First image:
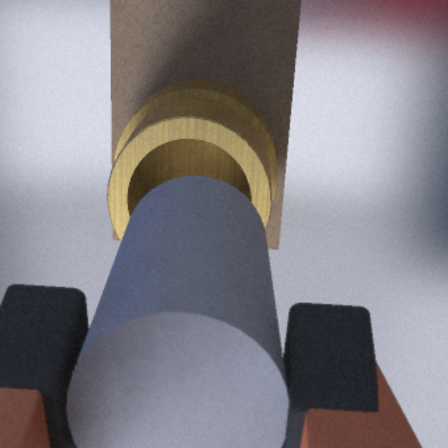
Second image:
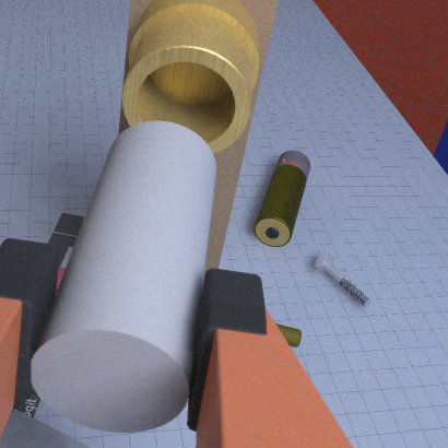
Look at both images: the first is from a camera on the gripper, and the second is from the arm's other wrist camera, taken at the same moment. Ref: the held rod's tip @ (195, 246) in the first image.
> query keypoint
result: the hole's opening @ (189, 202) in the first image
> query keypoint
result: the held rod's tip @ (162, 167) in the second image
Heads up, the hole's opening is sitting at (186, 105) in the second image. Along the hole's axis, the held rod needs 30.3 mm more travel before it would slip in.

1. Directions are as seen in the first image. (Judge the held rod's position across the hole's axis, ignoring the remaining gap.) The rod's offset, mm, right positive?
3 mm

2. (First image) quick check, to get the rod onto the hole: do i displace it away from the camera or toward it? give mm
away from the camera, 1 mm

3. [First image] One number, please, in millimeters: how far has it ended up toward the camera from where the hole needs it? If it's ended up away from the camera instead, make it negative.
+1 mm

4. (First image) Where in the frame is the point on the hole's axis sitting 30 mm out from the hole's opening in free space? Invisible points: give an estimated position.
(179, 246)

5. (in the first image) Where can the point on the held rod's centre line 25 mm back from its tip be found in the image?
(190, 297)

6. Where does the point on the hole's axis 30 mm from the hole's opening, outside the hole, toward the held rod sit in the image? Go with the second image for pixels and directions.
(175, 168)

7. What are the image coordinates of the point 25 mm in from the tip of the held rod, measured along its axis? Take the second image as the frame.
(145, 235)

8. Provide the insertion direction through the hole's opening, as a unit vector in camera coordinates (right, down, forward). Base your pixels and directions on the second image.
[0.06, -0.55, 0.83]

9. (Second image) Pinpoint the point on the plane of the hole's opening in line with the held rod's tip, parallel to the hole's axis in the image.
(175, 104)

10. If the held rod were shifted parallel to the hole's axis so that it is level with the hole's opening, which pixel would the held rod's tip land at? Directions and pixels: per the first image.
(203, 202)
